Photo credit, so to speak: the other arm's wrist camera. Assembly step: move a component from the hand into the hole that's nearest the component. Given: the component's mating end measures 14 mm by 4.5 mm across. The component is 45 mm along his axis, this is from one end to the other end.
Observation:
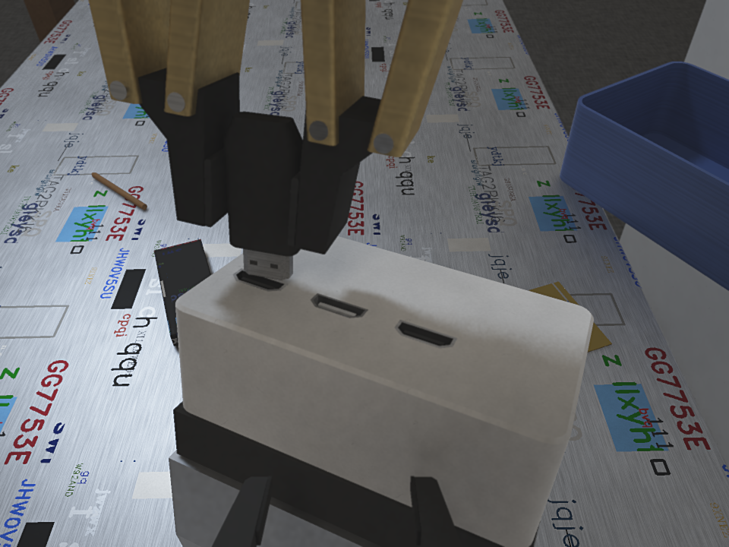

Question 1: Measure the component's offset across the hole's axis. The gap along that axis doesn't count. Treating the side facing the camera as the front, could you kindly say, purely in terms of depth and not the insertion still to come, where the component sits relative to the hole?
In front of it
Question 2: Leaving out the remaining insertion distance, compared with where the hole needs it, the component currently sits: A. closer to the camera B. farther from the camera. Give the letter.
A
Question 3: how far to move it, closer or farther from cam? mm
farther, 1.0 mm
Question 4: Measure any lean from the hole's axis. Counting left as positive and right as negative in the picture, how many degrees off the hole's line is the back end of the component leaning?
1.9°
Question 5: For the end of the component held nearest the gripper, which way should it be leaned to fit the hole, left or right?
right
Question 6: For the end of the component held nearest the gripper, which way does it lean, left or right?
left
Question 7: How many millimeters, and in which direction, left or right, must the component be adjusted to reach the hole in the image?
2.5 mm, left
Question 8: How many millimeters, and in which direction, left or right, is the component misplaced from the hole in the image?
2.5 mm, right
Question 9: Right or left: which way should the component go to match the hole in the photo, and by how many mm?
Left, 2.5 mm
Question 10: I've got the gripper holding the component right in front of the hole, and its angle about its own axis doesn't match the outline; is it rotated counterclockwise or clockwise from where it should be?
It's rotated 9.7° counterclockwise from where it should be.
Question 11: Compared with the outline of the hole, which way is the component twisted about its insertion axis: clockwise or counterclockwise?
It's twisted counterclockwise.
